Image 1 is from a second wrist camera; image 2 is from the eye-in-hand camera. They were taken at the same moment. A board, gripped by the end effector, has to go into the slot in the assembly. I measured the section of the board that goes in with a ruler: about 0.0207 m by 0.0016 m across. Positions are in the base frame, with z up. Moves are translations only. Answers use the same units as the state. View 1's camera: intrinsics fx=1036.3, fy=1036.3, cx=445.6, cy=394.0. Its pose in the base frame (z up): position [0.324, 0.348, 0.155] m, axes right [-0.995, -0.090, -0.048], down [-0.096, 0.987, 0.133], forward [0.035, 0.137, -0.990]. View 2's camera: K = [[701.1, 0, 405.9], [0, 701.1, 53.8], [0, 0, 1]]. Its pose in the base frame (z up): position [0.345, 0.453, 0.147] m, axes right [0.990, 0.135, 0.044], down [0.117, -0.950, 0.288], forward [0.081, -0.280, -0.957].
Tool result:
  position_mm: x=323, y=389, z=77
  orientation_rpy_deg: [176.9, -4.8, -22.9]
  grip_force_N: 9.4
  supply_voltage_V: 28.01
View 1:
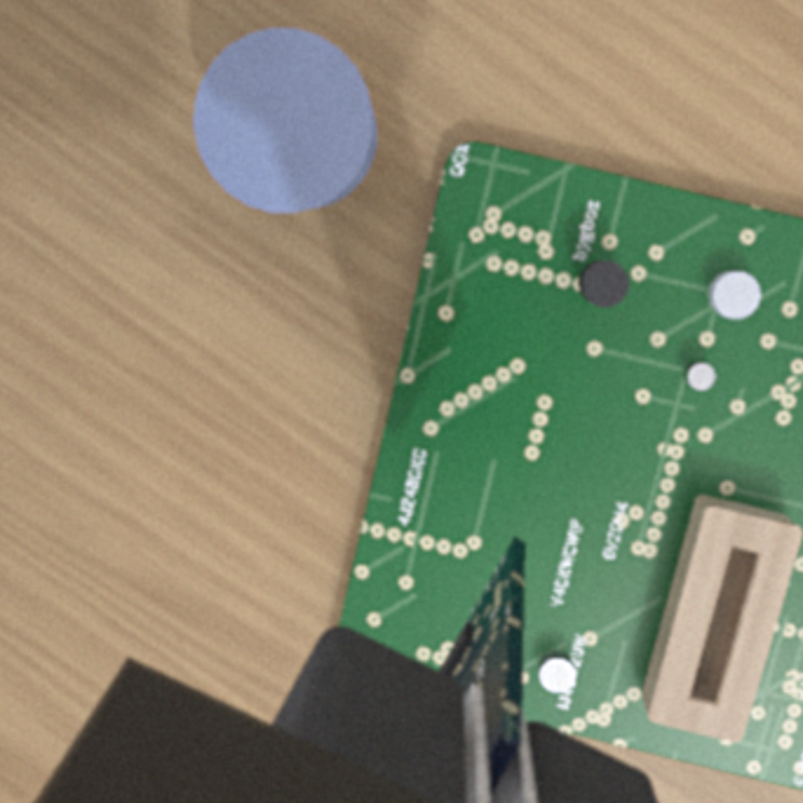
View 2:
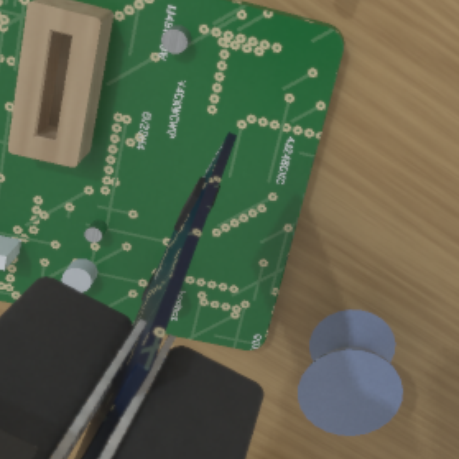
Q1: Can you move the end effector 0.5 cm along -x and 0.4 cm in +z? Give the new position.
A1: x=318, y=389, z=81
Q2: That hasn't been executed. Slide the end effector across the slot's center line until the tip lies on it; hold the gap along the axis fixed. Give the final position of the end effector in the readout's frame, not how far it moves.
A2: x=288, y=395, z=77
